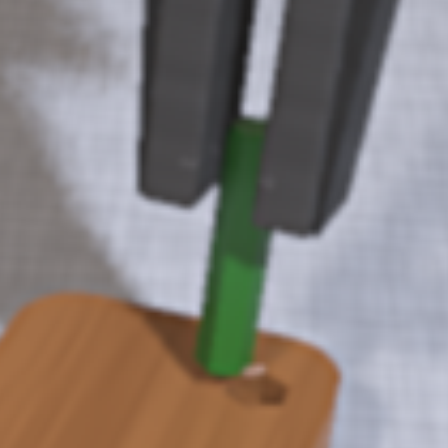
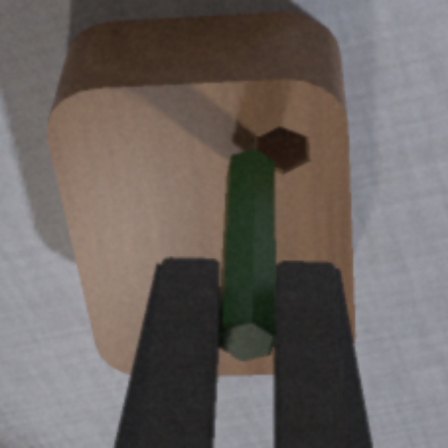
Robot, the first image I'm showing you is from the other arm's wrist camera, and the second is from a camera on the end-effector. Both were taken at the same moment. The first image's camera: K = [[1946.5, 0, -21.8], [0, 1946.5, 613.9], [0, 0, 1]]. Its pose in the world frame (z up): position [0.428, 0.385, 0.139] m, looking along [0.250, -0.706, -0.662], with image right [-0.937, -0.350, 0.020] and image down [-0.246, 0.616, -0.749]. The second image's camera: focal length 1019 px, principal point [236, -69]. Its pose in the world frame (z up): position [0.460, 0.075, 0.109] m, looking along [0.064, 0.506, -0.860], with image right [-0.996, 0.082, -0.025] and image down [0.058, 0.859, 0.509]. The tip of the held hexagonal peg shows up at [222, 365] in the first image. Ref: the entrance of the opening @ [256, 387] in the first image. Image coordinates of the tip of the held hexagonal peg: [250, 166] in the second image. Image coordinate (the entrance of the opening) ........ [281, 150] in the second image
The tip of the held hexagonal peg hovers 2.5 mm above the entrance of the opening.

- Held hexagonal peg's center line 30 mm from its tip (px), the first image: [255, 143]
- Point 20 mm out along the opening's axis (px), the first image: [275, 250]
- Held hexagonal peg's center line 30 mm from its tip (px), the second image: [247, 328]
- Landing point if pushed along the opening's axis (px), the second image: [250, 154]
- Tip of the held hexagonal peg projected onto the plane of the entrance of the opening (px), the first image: [220, 381]
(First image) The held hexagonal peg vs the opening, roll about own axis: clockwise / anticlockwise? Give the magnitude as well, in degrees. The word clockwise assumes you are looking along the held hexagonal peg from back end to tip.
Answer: Clockwise, 15°
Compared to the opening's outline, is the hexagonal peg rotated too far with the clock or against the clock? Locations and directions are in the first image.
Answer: with
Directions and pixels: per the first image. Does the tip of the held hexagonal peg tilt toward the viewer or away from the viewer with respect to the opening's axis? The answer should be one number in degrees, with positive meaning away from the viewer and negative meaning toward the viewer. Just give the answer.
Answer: -5
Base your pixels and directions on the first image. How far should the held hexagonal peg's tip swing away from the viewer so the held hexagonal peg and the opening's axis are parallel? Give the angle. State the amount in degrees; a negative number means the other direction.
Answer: 5
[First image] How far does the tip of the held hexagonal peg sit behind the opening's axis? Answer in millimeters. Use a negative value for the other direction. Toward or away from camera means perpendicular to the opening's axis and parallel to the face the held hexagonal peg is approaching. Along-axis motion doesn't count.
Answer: 0.3
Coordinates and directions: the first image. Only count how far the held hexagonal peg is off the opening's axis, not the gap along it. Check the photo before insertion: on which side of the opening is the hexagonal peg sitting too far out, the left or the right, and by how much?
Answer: The left, 4.6 mm
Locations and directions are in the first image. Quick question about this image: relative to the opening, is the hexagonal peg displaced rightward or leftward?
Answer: It's displaced leftward.
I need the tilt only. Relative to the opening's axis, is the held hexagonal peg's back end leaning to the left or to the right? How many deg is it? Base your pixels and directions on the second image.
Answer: 0°
